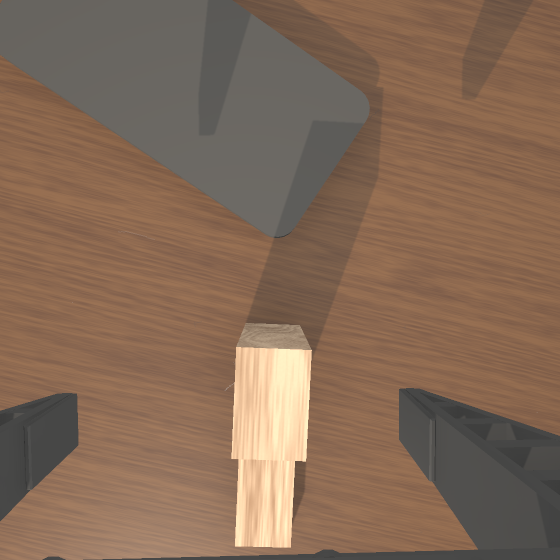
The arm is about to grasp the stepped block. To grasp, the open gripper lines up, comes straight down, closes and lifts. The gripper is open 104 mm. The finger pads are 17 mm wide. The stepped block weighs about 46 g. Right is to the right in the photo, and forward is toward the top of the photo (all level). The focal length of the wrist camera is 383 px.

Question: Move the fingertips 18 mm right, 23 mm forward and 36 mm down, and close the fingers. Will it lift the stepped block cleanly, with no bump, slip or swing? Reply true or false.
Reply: true
